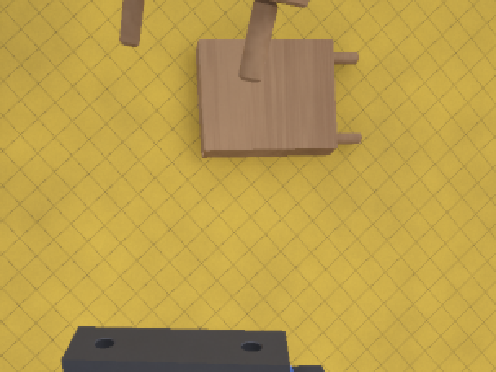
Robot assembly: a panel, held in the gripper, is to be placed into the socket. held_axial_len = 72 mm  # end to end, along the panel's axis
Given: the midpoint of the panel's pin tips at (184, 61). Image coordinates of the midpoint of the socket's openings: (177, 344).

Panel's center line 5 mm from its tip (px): (188, 33)
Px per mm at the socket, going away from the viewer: 2.0
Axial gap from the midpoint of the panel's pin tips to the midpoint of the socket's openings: 56.2 mm
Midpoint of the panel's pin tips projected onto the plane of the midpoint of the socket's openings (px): (187, 314)

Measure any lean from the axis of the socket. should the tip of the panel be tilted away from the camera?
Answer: no

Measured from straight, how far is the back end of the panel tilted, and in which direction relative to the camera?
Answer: 2°, toward the camera

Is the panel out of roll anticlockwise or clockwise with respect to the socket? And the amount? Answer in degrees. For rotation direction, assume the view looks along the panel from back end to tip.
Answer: Clockwise, 40°

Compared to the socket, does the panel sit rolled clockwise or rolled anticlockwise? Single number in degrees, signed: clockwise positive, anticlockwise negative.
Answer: 40

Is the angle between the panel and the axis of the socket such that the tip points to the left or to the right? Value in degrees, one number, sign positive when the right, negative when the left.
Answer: -11

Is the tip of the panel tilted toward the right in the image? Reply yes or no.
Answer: no

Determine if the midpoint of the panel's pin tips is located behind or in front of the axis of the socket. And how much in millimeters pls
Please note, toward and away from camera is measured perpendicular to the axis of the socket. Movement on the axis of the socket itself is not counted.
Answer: Behind, 16.3 mm

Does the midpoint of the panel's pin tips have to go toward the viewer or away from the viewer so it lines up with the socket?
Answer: Toward
